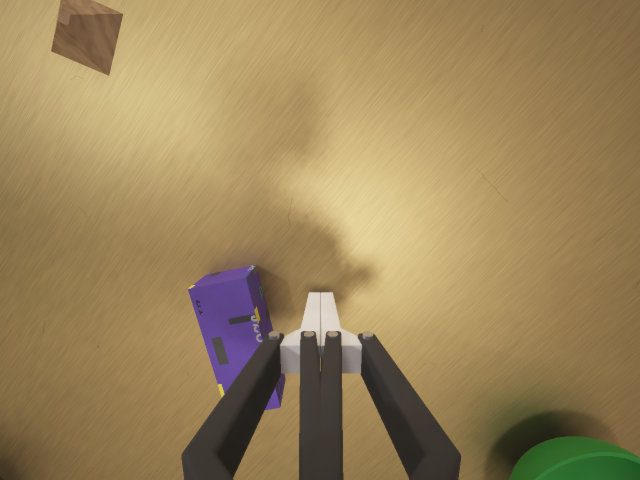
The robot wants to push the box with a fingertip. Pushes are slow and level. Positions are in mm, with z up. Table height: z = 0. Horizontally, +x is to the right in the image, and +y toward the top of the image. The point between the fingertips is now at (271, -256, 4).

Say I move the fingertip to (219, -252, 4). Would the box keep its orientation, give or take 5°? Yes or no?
No
